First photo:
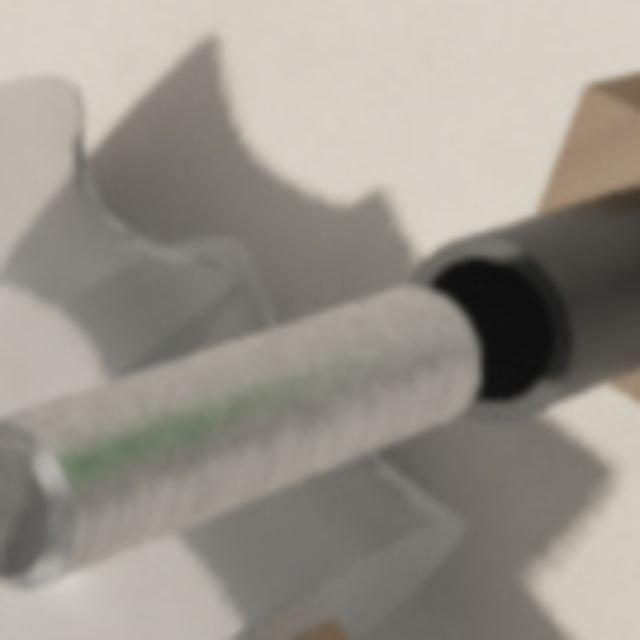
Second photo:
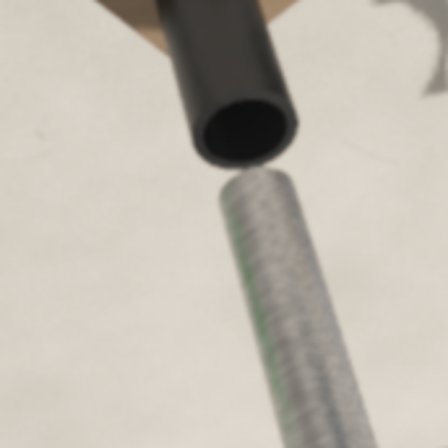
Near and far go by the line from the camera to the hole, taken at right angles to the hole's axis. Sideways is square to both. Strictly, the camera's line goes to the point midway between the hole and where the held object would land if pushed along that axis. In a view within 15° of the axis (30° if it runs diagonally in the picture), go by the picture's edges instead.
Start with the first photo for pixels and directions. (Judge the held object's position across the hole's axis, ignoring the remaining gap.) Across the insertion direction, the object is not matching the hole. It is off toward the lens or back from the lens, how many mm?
Toward the lens, 1 mm.
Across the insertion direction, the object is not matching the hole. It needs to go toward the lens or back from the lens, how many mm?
Back from the lens, 1 mm.
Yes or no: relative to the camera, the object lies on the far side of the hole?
No
